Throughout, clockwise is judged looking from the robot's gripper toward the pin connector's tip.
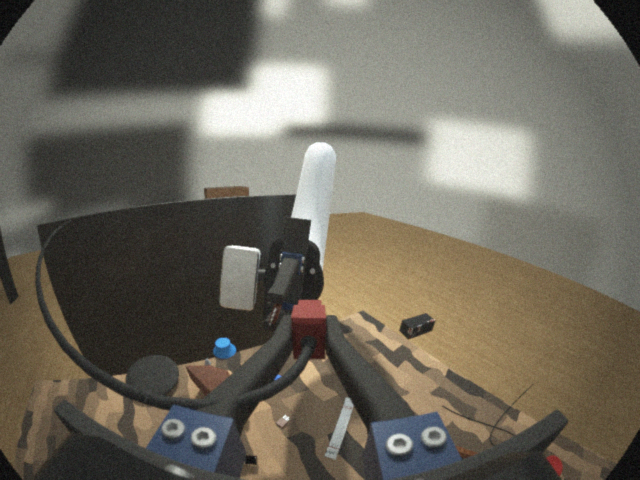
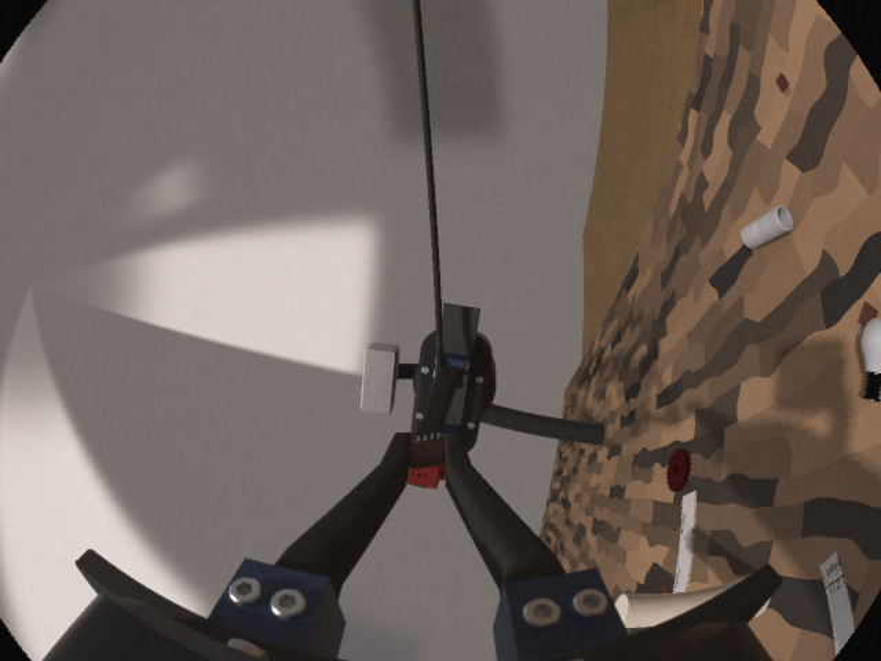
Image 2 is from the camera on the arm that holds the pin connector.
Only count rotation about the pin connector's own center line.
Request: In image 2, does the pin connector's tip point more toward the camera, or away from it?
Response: Away

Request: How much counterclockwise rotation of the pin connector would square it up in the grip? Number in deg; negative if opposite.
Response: -12
